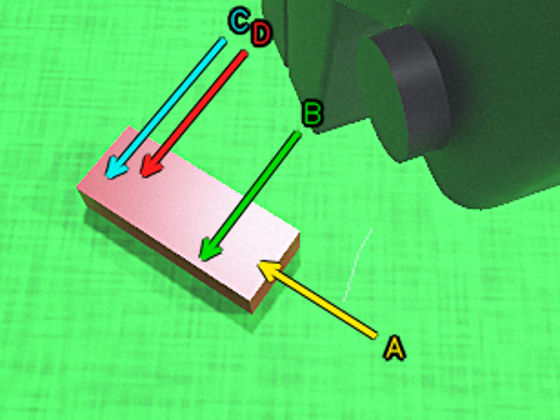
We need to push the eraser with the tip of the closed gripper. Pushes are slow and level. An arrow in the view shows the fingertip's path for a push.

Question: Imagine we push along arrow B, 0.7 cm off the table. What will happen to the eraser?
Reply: It slides, and turns clockwise by about 40° (seen from above).

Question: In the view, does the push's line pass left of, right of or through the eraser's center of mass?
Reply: Right of it

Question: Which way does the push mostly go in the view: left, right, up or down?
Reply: down

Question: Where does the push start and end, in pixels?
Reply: From (297, 134) to (203, 256)
